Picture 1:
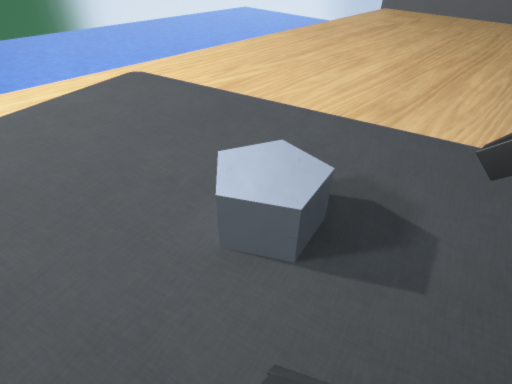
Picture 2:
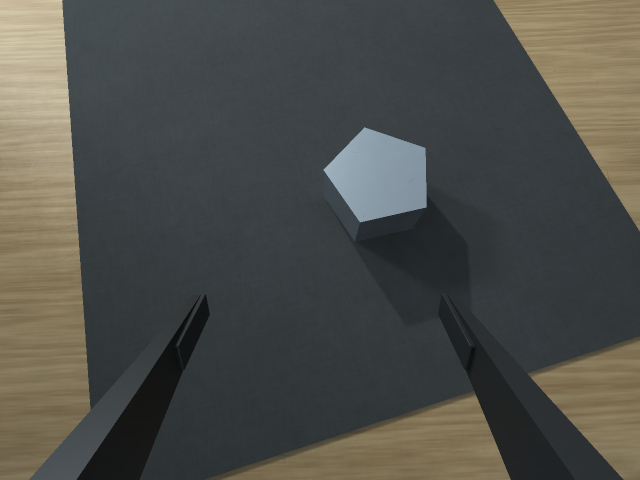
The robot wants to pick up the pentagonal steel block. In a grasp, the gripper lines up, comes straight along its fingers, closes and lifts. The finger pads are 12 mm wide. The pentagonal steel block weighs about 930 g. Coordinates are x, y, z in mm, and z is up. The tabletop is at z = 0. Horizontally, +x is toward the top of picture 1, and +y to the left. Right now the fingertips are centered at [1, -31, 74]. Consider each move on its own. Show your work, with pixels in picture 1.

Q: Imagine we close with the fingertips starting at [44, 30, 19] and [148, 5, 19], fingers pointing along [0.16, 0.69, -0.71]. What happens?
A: Open fingertips: [221, 254] and [266, 146]
Their height above the table: 19 mm
Way in: clear.
The fingers overlap it by 32 mm from their tips.
Width at the pads: 65 mm
Once gripped, the pads press on it head-on.
Weight: about 930 g
Center of mass: [268, 196]
The pads can hold that.
Answer: It's held firmly, and lifts cleanly.

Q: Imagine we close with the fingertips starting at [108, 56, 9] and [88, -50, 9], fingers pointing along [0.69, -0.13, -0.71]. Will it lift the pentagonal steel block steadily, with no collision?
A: Open fingertips: [190, 189] and [358, 211]
Their height above the table: 9 mm
Way in: clear.
The fingers overlap it by 46 mm from their tips.
Width at the pads: 68 mm
Once gripped, the pads press on it about 5° from head-on.
Weight: about 930 g
Center of mass: [268, 196]
The pads can hold that.
Answer: Yes.

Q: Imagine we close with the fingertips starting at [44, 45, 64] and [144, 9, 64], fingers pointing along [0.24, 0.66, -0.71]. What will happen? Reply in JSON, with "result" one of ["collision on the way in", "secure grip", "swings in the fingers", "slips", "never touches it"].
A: Open fingertips: [175, 177] and [263, 88]
Their height above the table: 64 mm
Way in: clear.
Between the pads: nothing. They close 30 mm to the side of it.
Answer: {"result": "never touches it"}

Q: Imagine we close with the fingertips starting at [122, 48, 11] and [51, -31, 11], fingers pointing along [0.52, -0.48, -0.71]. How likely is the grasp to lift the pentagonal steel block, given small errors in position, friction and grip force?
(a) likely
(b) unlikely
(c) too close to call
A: Open fingertips: [204, 175] and [341, 256]
Their height above the table: 11 mm
Way in: clear.
The fingers overlap it by 41 mm from their tips.
Width at the pads: 68 mm
Once gripped, the pads press on it head-on.
Weight: about 930 g
Center of mass: [268, 196]
The pads can hold that.
Answer: a

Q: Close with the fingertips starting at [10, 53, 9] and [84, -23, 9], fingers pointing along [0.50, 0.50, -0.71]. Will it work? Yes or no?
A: Open fingertips: [157, 333] and [315, 214]
Their height above the table: 9 mm
Way in: a finger hits the pentagonal steel block at [322, 202].
Answer: No
